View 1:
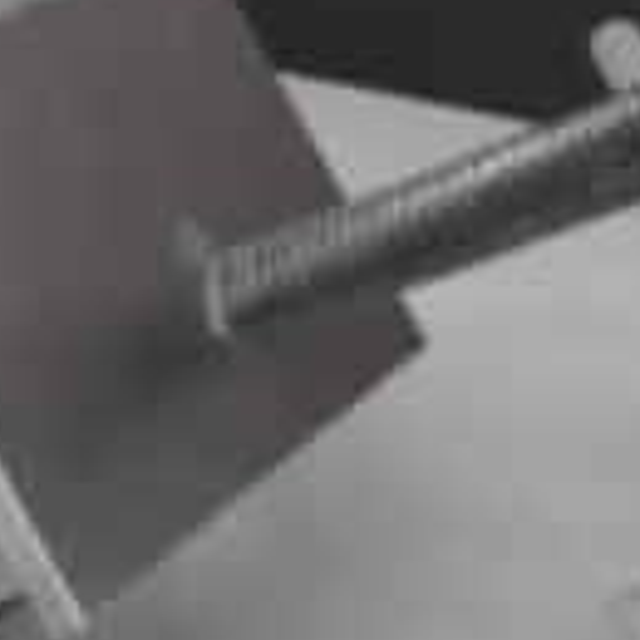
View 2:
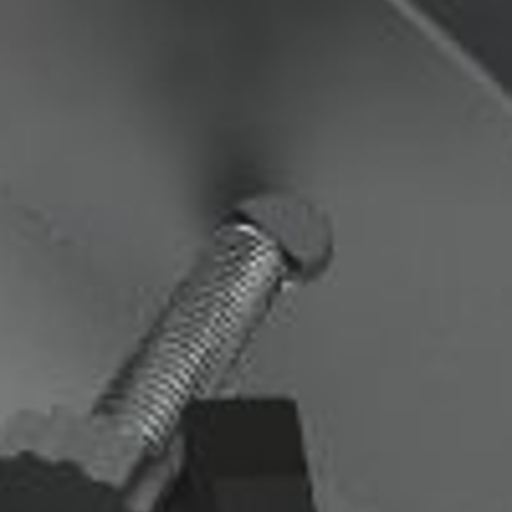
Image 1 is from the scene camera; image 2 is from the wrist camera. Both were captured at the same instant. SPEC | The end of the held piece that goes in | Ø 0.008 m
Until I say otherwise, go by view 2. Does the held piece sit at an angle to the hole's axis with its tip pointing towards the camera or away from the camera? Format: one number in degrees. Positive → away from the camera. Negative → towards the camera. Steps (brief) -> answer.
Tip at [245, 262]
30 mm back along its center line: [141, 426]
If it were straight, that would be at [215, 471]
The difference has a component of 25.5 px towards the camera
At about 10.4 px/mm, that's 25.5 / 10.4 = 2.5 mm
Its rear end leans asin(2.5 / 30) = 5° that way, so its tip points away from the camera
Answer: +5
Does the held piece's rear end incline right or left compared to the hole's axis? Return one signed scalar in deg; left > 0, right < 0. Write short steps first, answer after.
Tip at [245, 262]
30 mm back along its center line: [141, 426]
If it were straight, that would be at [215, 471]
The difference has a component of 79.6 px left
At about 12.69 px/mm, that's 79.6 / 12.69 = 6.3 mm
Its rear end leans asin(6.3 / 30) = 12° that way, so its tip points right
Answer: +12
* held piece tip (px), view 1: [237, 302]
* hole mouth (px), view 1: [203, 278]
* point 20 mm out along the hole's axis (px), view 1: [436, 161]
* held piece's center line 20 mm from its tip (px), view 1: [460, 214]
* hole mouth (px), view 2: [276, 242]
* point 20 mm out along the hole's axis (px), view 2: [261, 371]
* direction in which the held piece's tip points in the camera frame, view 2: [0.36, -0.23, 0.90]
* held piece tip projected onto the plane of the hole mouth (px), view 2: [247, 251]
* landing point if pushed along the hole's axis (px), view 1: [216, 313]
